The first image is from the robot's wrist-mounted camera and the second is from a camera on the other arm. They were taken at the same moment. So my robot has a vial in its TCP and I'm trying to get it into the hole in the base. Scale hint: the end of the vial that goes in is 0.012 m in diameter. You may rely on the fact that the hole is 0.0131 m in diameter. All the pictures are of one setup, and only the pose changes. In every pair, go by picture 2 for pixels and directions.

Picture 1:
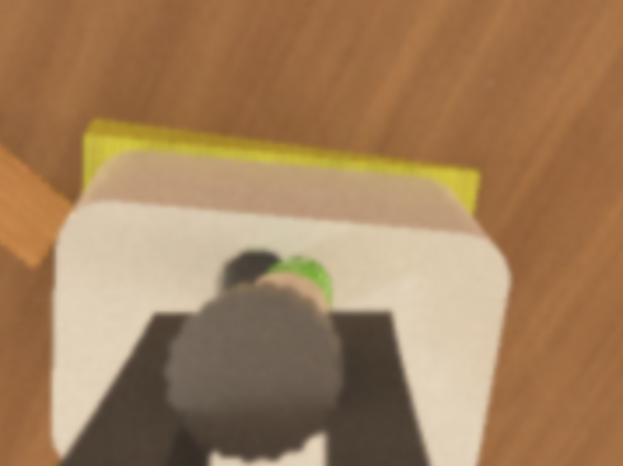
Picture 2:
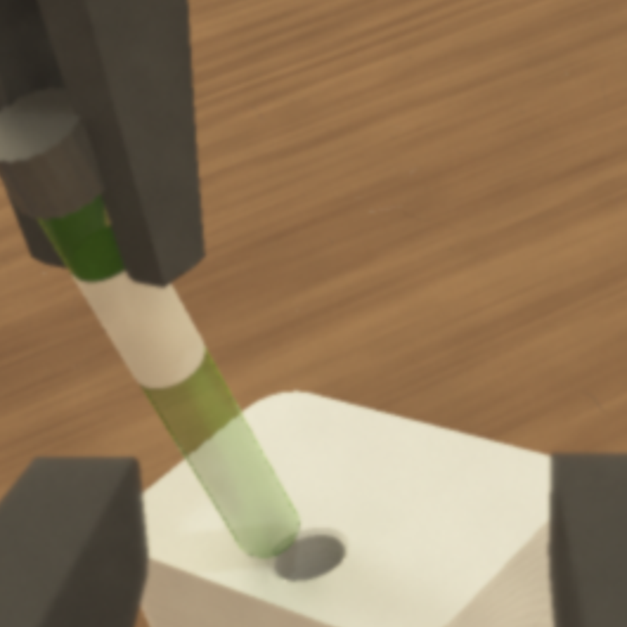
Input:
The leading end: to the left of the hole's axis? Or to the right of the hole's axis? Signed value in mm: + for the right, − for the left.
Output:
-5.3

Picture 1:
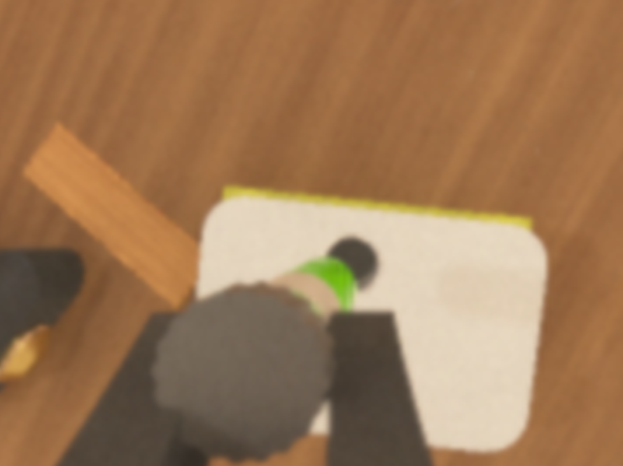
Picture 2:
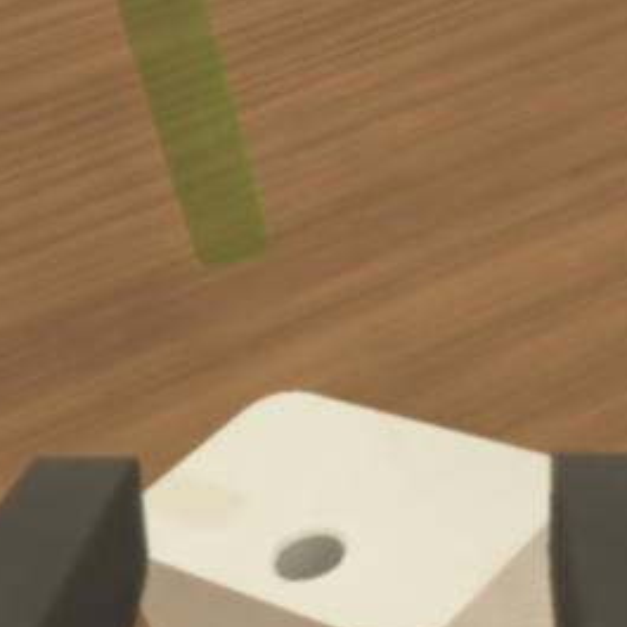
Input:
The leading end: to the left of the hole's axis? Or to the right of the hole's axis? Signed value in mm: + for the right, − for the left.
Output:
+3.9

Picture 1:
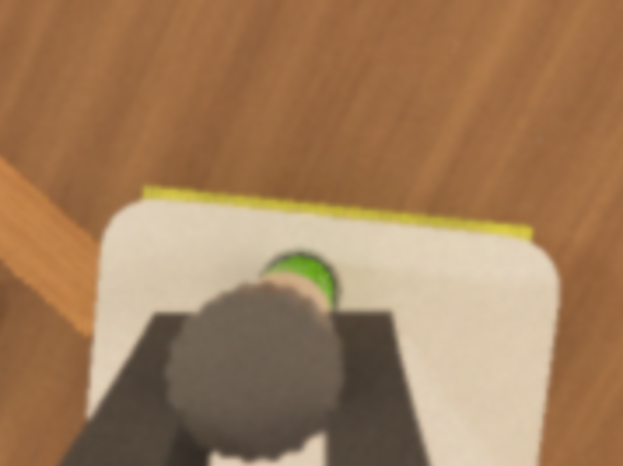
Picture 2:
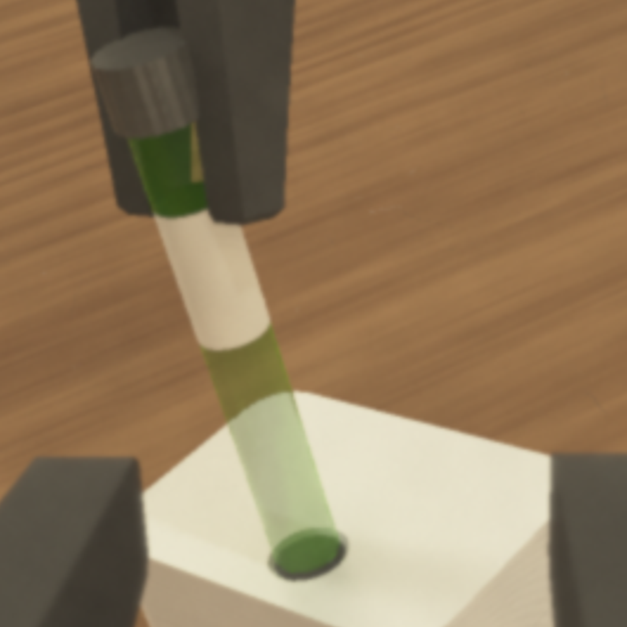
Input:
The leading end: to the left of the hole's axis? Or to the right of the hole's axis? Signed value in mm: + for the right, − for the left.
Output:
0.0
